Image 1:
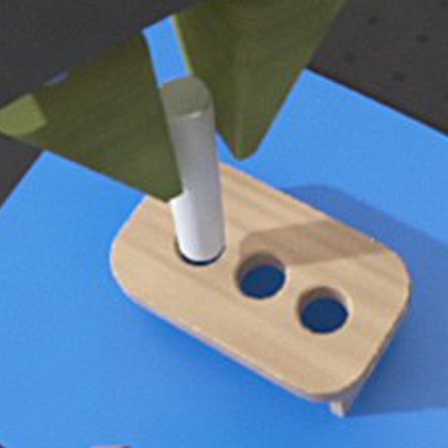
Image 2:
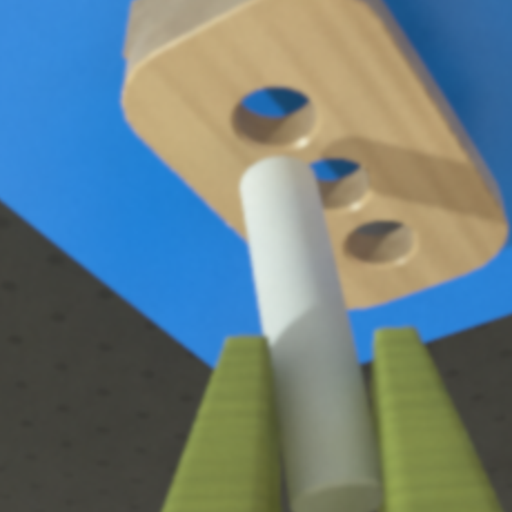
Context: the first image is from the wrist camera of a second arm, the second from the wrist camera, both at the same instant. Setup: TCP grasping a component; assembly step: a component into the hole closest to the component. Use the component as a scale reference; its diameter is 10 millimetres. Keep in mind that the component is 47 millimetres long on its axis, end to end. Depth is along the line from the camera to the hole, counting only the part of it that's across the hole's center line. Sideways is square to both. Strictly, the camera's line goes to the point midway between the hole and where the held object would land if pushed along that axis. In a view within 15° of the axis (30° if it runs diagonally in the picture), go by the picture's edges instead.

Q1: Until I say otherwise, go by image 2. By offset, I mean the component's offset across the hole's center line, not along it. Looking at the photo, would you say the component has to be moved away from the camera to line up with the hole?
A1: No

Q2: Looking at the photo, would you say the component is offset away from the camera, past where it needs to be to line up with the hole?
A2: Yes

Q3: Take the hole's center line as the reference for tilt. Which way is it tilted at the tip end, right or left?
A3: left

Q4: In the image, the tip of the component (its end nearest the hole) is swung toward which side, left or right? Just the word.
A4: left

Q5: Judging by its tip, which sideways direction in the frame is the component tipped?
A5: Left

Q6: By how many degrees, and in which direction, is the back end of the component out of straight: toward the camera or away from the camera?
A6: 2.7°, toward the camera

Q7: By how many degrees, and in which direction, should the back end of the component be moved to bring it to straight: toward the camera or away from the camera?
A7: 2.7°, away from the camera
